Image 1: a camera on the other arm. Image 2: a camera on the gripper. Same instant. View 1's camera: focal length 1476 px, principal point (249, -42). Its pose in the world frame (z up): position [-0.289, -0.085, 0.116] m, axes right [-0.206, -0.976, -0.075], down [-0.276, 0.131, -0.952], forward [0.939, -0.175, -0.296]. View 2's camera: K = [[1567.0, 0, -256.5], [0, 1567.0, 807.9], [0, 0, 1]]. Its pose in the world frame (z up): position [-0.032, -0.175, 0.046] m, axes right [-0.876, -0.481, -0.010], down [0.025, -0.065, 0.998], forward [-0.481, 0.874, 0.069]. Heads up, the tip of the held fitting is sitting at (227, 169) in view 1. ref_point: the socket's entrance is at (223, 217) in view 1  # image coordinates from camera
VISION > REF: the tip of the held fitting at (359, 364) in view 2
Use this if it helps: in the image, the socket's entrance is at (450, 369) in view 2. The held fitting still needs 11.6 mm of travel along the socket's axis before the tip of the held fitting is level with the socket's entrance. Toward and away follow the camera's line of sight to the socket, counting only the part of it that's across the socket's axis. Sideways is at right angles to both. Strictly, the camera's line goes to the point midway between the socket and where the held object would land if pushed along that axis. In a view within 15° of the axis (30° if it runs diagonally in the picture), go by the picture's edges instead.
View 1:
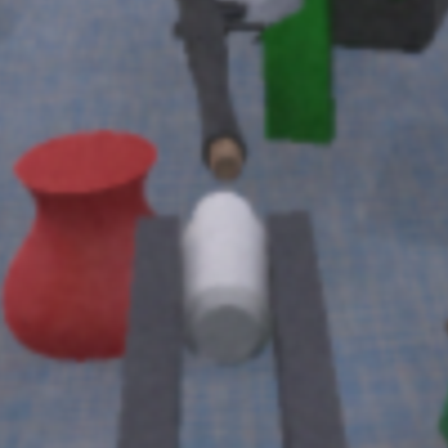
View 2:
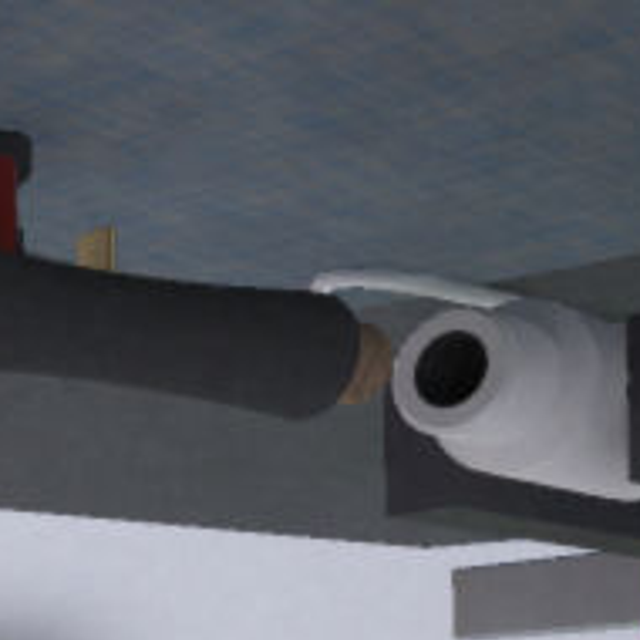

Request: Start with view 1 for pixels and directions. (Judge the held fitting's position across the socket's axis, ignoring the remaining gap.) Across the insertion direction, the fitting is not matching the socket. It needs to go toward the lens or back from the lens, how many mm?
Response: Back from the lens, 1.5 mm.
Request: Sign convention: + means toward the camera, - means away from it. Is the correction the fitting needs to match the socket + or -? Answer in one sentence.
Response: The correction is -.
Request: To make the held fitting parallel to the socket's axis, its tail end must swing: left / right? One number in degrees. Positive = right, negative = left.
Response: 3.6
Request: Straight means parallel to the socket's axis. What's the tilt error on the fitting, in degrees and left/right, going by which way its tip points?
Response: 3.6° right
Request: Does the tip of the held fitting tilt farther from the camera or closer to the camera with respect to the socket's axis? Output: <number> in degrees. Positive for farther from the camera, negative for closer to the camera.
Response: 2.6
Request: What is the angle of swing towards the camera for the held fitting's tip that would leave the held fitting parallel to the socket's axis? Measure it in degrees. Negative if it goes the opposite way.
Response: 2.6
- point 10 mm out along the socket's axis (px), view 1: (222, 184)
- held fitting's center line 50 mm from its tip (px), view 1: (202, 33)
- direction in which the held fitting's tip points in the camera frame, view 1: [0.10, 0.33, -0.94]
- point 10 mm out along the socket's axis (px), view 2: (361, 344)
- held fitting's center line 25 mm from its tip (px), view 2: (38, 317)
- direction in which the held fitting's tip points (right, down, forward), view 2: [0.82, -0.08, 0.57]
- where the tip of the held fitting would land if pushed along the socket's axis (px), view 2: (463, 392)
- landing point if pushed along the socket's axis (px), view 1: (228, 207)
